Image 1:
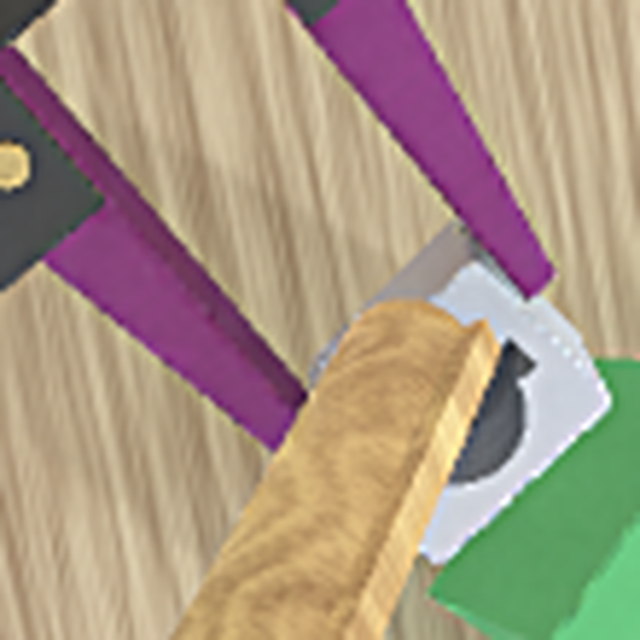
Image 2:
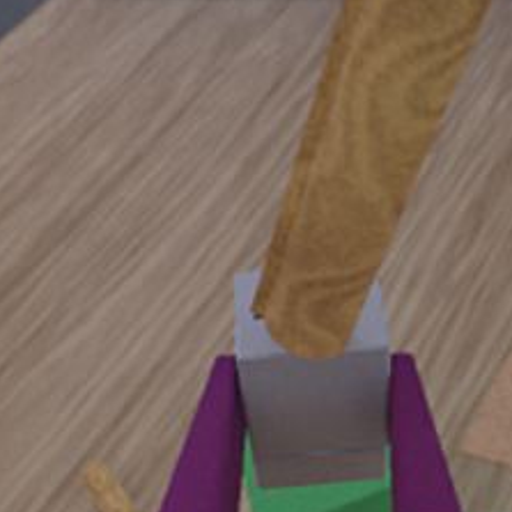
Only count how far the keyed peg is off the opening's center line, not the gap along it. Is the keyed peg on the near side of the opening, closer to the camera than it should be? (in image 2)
Yes

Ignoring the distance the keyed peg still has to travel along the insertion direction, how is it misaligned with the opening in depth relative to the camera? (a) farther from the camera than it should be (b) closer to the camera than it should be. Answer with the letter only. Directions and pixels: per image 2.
b

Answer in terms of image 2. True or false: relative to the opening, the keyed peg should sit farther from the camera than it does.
True

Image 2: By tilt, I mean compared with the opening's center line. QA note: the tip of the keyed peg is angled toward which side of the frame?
Left

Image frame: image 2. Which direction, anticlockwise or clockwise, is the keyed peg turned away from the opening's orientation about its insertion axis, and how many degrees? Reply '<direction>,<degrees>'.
clockwise,20
